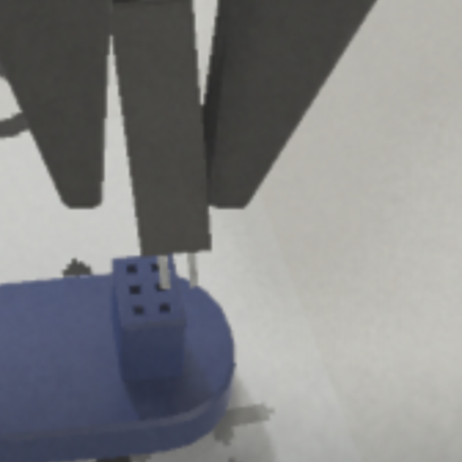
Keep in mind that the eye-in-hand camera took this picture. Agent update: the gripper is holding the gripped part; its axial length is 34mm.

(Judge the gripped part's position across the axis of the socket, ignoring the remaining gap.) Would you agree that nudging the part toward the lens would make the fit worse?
Yes

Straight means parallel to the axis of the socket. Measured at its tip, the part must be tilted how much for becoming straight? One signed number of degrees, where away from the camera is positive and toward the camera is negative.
+2°

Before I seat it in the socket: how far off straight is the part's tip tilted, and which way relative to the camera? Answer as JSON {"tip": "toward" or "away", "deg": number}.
{"tip": "toward", "deg": 2}

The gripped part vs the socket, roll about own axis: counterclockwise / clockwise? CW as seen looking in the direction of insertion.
Clockwise

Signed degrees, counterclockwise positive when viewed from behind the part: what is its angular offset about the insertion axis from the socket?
-5
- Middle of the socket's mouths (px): (148, 287)
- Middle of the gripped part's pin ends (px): (177, 262)
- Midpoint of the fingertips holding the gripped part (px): (151, 170)
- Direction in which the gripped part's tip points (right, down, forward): [0.13, 0.72, 0.68]
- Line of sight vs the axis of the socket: 37 deg
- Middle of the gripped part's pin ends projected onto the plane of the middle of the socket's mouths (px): (173, 324)
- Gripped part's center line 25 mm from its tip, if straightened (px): (191, 60)
